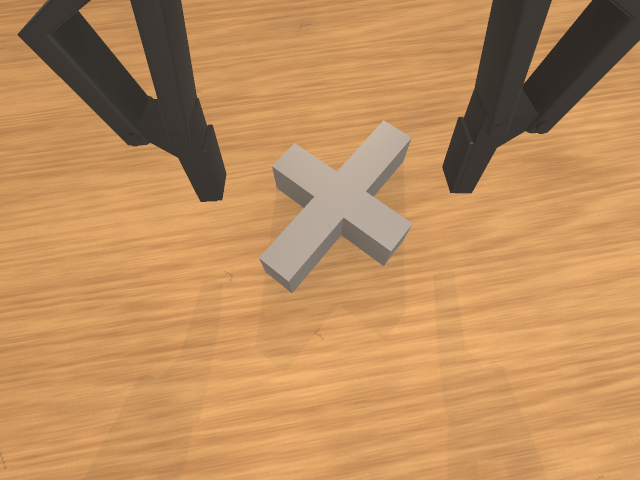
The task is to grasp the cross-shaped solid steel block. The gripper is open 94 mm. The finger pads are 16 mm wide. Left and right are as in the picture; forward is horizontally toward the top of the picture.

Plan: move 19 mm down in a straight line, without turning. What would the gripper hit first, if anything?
Nothing
